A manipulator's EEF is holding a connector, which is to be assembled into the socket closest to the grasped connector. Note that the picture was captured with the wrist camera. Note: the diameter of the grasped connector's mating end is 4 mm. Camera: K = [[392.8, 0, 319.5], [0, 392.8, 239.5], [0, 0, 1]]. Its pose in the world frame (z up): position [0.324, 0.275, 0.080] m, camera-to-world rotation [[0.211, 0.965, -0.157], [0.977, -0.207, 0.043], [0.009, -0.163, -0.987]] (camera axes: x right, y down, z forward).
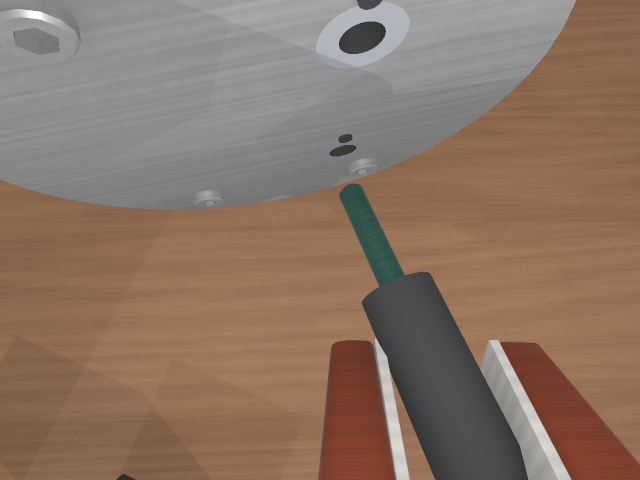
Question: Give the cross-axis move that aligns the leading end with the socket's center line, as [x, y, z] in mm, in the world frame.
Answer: [0.0, 0.0, 2.5]

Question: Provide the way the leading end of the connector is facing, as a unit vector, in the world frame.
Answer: [-0.94, -0.13, -0.30]

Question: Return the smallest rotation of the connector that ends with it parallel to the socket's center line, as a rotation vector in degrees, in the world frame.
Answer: [0, 18, -8]

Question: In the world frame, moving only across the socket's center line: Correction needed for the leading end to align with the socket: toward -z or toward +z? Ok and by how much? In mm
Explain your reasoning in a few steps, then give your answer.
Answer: Move to the right ≈ 0.4 mm, along [0.00, 0.99, 0.15]
Move further from the camera ≈ -2.5 mm, along [0.00, 0.15, -0.99]
z: 0.4 × 0.15 + -2.5 × -0.99 = 2.5 mm
Answer: 2.5 mm +z

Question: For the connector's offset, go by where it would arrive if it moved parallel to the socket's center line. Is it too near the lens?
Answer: No

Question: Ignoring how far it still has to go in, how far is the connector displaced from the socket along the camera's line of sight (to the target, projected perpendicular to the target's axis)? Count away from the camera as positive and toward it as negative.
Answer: +2.5 mm

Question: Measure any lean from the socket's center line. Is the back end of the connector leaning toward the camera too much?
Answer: Yes

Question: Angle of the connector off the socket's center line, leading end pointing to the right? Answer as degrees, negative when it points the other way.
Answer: -10

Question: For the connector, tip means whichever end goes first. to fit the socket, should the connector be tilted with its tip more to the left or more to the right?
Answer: right

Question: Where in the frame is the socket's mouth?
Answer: [342, 150]

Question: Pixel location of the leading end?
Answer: [349, 189]

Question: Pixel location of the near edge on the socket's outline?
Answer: [341, 145]

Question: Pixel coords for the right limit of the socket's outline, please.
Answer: [356, 147]

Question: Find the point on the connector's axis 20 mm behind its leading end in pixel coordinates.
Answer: [402, 303]

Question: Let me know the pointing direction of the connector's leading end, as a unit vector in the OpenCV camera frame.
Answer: [-0.33, -0.84, 0.44]

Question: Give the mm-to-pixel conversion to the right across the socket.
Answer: 6.5

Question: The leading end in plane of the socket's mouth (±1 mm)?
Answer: no

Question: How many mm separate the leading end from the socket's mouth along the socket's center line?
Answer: 5.6 mm

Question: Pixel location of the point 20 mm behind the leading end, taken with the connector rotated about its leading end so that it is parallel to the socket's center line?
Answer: [378, 314]

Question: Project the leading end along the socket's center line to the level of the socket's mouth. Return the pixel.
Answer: [341, 156]
